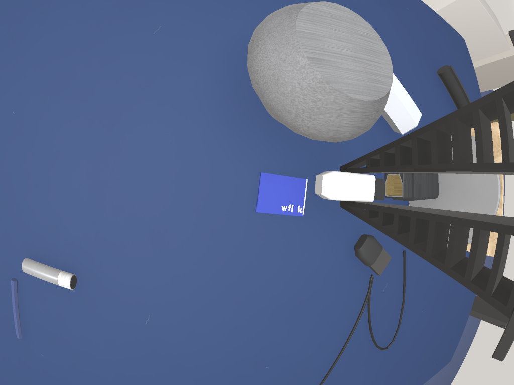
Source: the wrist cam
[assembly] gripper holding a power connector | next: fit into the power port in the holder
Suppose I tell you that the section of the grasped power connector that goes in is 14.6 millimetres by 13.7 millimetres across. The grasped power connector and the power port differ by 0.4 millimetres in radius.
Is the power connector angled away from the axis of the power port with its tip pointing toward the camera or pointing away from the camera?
Toward
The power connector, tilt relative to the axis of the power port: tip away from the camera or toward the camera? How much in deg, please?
9.1° toward
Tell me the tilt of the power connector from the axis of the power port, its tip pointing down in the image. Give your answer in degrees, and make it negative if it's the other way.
+4.8
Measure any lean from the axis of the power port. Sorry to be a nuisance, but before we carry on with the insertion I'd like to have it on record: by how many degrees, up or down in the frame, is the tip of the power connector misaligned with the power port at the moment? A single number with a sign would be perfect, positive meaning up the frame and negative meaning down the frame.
-4.8°
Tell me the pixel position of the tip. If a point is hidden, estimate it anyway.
x=378, y=189
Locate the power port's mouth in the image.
x=393, y=185
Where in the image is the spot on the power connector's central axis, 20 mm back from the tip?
x=354, y=187
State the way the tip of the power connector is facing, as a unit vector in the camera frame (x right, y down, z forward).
[0.99, 0.06, 0.10]
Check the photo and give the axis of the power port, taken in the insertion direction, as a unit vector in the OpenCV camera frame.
[0.97, -0.03, 0.26]
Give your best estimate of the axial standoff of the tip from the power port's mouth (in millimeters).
13.7
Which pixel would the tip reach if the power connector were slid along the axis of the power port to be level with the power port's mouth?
x=391, y=188
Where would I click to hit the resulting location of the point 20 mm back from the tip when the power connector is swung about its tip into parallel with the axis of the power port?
x=356, y=189
